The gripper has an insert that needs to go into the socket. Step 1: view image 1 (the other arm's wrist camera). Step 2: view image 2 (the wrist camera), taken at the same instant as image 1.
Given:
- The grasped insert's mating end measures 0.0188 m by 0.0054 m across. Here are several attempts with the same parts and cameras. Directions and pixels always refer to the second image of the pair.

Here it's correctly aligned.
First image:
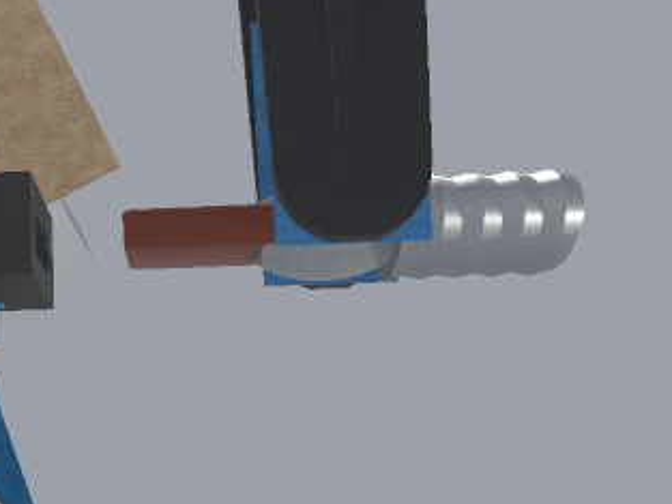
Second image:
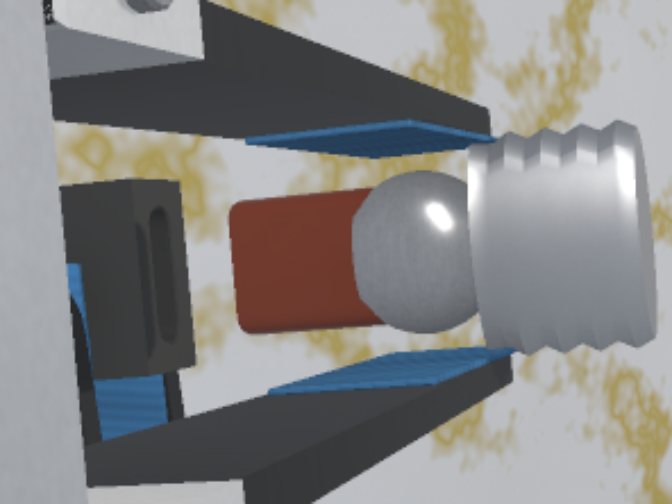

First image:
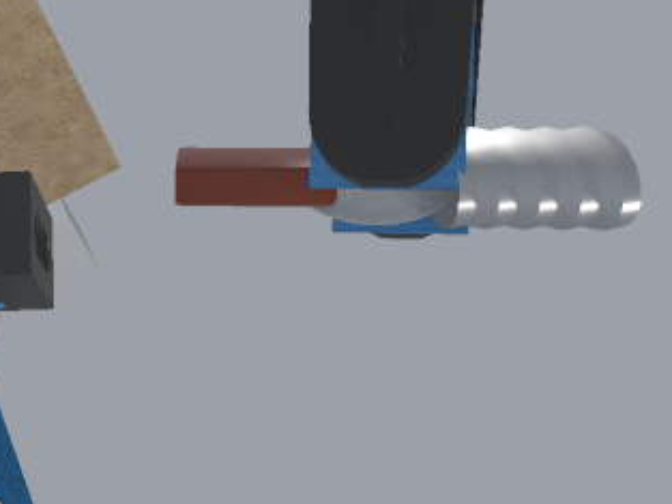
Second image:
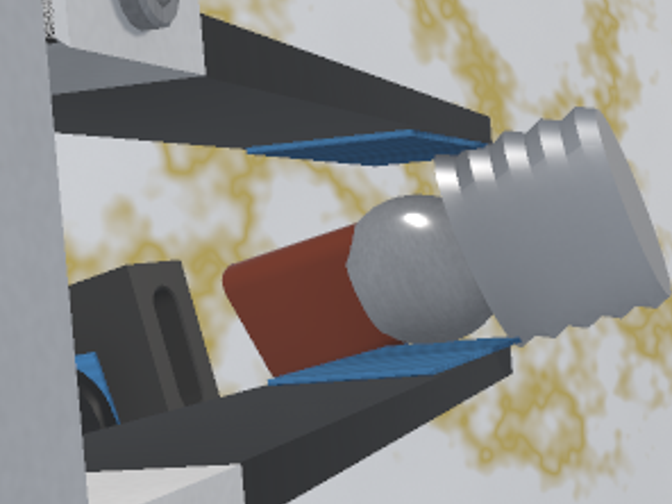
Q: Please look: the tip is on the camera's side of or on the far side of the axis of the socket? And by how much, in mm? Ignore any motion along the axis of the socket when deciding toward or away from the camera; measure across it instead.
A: Camera's side, 8.8 mm
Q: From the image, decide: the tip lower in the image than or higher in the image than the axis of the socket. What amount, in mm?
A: Lower, 0.2 mm
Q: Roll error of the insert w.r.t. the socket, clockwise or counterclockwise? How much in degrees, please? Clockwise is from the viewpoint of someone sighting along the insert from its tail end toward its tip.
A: Counterclockwise, 27°
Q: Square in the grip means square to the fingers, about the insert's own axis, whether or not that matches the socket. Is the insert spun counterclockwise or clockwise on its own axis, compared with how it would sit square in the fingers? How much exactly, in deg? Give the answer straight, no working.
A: Counterclockwise, 27°
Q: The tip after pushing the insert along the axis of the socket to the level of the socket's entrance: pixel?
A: (145, 360)
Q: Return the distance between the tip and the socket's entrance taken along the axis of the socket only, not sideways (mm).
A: 18.9 mm

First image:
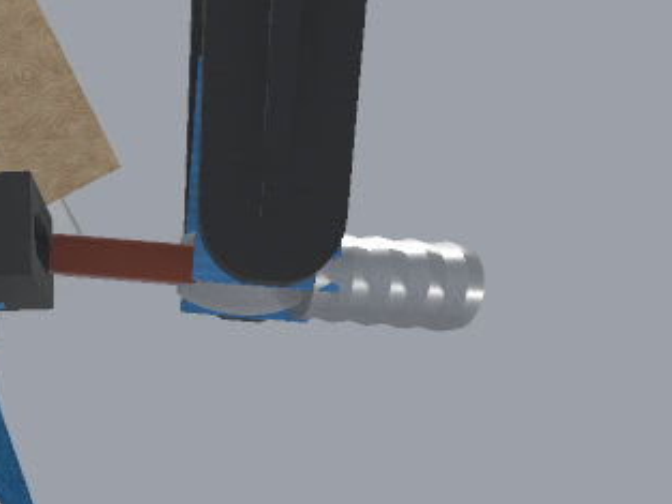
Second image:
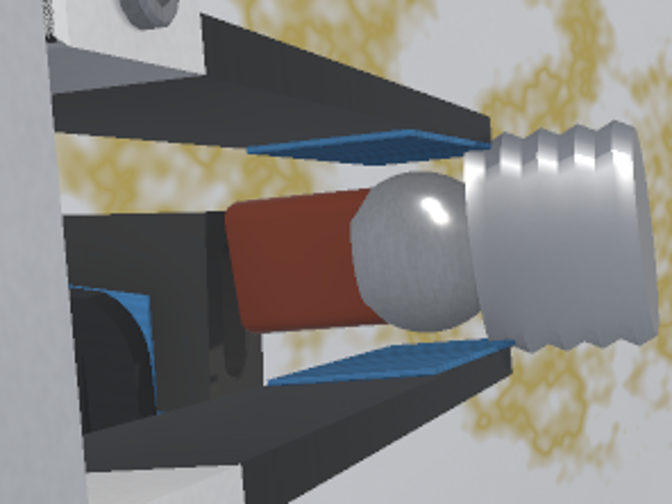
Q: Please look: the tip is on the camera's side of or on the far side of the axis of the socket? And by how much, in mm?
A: 0.0 mm
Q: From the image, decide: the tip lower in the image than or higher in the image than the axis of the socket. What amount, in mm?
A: Higher, 5.6 mm
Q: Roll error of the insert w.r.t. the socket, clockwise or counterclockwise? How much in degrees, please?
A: Counterclockwise, 9°
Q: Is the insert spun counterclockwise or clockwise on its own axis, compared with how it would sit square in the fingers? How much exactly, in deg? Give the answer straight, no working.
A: Counterclockwise, 9°
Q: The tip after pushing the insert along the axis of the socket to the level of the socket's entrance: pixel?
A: (235, 268)
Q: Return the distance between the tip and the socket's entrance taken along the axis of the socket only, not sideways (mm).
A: 0.8 mm

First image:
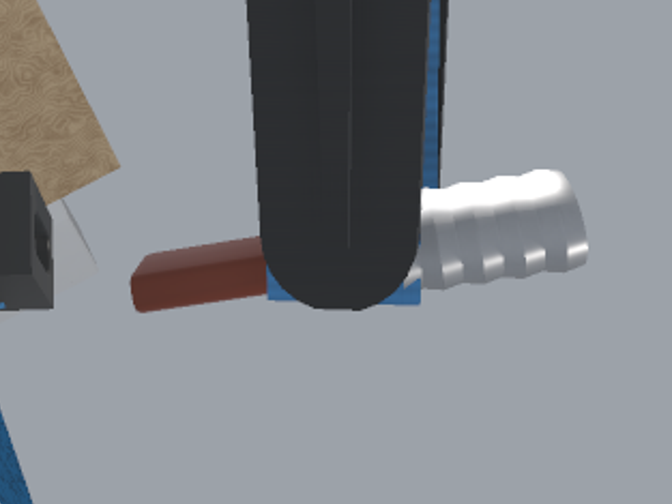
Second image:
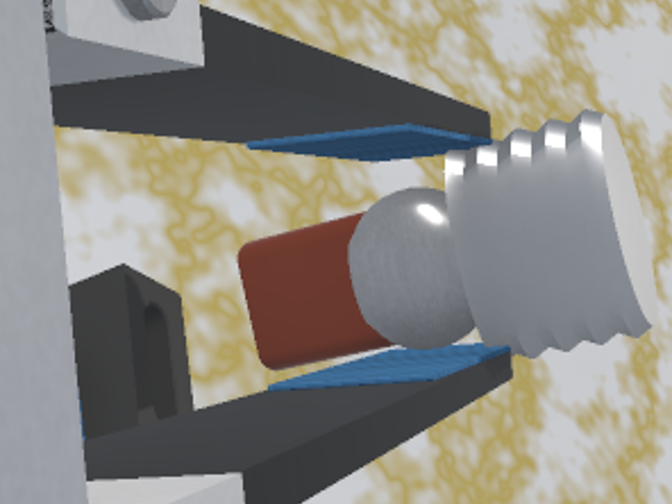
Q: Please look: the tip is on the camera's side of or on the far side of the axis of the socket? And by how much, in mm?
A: Far side, 7.0 mm
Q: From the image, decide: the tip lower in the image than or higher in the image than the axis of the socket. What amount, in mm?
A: Higher, 2.7 mm
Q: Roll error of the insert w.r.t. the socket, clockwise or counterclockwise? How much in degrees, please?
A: Counterclockwise, 23°
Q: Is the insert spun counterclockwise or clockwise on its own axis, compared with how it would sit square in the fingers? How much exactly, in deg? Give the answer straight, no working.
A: Counterclockwise, 2°
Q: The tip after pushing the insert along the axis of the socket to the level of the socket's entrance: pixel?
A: (178, 338)
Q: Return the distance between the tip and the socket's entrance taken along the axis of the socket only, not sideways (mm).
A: 13.4 mm

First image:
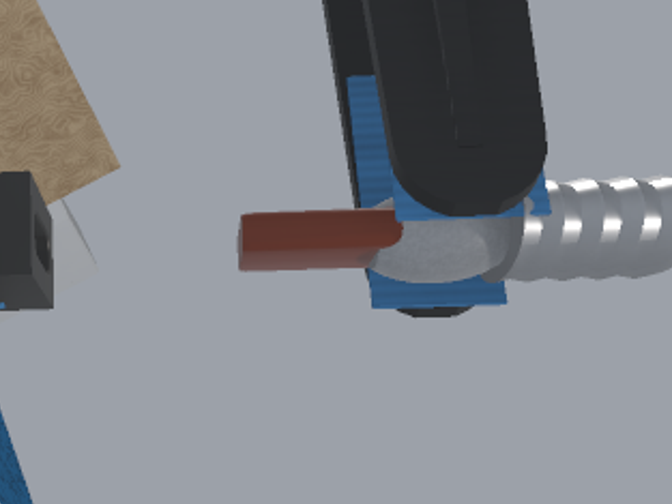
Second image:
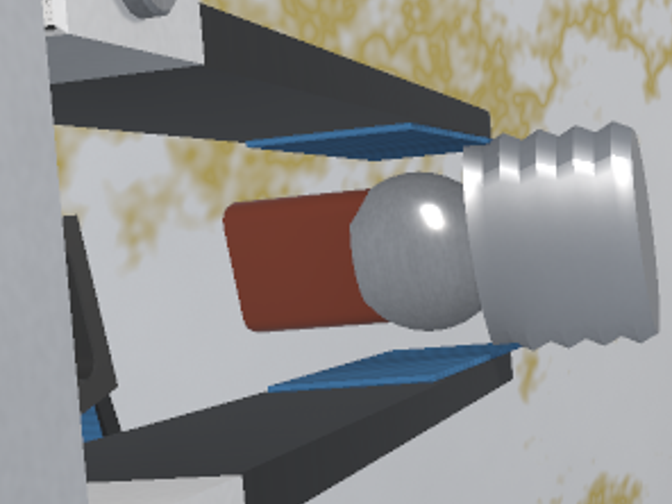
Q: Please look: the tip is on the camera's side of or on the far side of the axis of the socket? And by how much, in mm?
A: Camera's side, 1.5 mm
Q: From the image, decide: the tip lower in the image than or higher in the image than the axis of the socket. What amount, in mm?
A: Higher, 5.0 mm
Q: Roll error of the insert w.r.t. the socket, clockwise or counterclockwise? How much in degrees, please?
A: 0°
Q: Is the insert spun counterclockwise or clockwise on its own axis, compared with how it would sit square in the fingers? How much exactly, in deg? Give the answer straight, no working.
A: Counterclockwise, 15°
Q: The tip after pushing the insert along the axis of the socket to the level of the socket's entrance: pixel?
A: (65, 283)
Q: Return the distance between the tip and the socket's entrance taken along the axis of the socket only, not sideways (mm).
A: 27.3 mm
